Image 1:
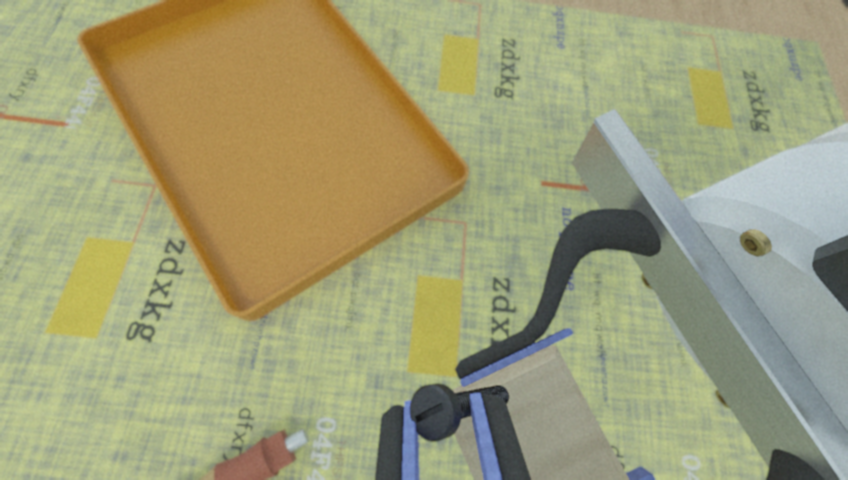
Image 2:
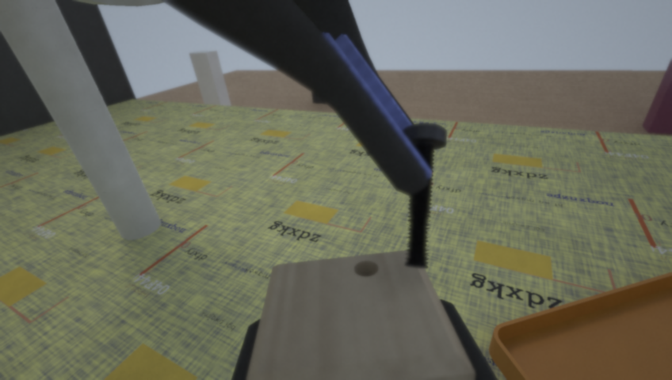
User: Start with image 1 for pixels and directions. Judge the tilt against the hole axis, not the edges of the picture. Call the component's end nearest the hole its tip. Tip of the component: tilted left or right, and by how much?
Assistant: Right by 33°

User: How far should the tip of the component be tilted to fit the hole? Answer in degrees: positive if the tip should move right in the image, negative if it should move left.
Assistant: -33°

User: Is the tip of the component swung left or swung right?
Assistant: It's swung right.

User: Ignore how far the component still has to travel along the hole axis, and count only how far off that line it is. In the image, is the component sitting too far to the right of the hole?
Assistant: Yes

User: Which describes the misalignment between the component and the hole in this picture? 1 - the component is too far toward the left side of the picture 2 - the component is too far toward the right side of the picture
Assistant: 2

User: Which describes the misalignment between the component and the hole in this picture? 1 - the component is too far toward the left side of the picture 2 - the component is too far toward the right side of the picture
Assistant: 2

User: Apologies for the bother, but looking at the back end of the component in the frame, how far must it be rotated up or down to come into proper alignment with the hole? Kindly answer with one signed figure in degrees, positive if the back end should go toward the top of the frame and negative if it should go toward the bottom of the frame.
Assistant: +2°

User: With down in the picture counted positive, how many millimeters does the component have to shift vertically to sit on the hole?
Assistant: 9.2 mm

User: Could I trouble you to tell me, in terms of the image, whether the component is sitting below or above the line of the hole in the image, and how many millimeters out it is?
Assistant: Above, 9.2 mm

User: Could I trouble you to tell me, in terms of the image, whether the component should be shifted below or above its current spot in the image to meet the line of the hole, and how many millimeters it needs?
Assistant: Below, 9.2 mm
